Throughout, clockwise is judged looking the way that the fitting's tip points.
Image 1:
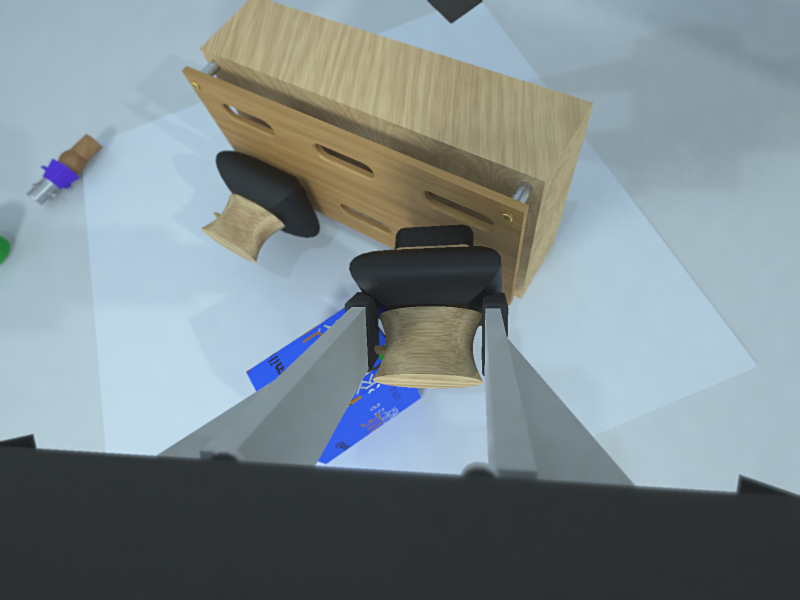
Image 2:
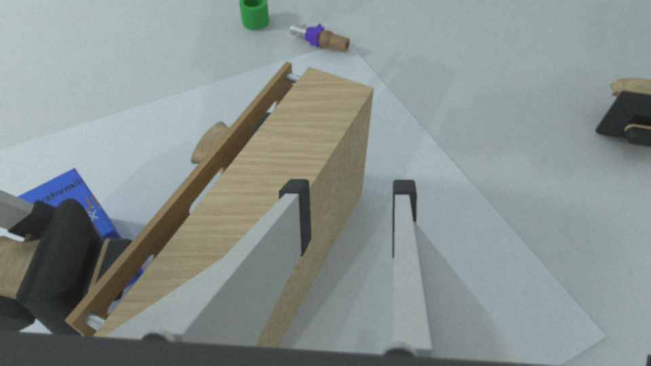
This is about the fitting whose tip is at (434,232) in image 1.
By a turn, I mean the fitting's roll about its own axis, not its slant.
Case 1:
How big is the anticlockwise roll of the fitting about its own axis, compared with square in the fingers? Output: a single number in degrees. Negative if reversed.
4
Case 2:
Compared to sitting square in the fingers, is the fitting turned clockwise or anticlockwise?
Anticlockwise
